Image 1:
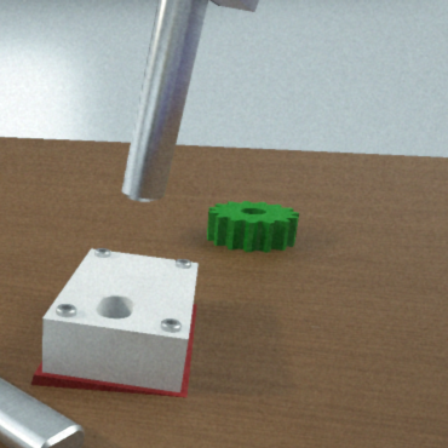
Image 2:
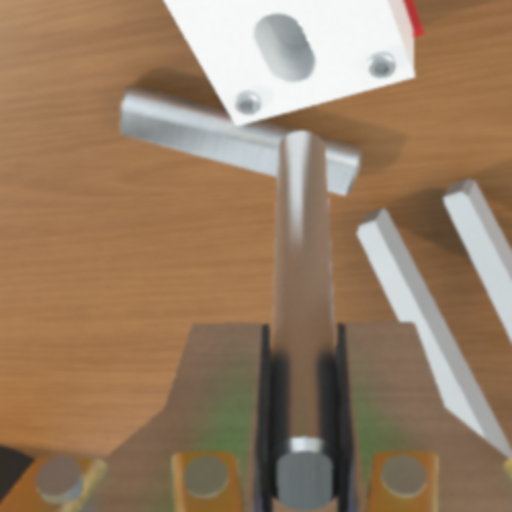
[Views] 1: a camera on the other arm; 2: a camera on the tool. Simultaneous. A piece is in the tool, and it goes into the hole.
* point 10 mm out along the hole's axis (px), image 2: x=280, y=78
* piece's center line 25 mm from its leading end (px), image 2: x=302, y=259
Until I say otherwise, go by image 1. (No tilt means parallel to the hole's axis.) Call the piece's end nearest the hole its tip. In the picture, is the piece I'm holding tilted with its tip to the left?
Yes
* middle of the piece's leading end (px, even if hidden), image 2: x=301, y=163
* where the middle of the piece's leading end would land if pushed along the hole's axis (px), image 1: x=132, y=312
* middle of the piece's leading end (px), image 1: x=142, y=197
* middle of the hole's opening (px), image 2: x=285, y=49
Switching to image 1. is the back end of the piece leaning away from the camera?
yes
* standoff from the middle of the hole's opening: 34 mm
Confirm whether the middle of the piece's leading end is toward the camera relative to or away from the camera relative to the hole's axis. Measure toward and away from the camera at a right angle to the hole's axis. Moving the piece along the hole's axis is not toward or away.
toward
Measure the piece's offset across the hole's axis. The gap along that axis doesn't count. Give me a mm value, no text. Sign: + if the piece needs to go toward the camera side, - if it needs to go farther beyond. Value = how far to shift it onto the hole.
-4
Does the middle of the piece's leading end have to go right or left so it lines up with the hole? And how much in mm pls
5 mm left
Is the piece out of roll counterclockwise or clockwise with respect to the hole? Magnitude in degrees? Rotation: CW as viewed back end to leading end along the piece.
21 degrees clockwise
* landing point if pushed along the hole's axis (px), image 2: x=314, y=53
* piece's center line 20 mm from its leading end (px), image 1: x=159, y=118
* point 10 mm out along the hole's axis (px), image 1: x=118, y=275
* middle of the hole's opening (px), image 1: x=115, y=306
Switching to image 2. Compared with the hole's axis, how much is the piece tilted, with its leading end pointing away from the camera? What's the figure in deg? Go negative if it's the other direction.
6
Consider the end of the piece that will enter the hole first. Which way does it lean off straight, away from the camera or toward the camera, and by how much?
Away from the camera, 6°
